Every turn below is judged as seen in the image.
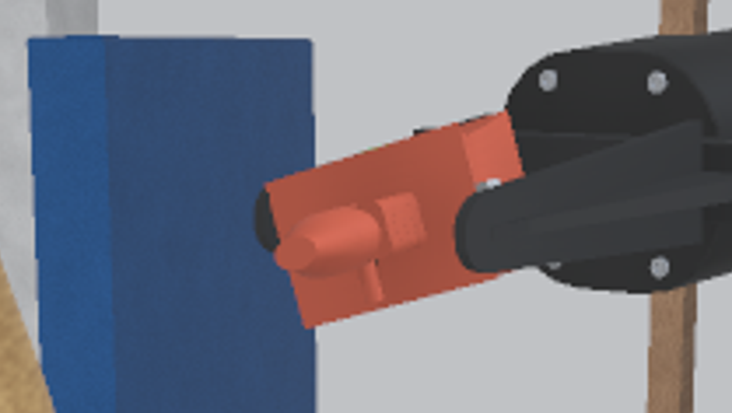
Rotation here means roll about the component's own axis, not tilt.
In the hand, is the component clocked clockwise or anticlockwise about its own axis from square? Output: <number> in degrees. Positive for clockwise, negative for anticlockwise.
-15

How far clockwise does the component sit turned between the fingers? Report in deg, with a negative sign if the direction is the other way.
-15

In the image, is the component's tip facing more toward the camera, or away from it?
Toward
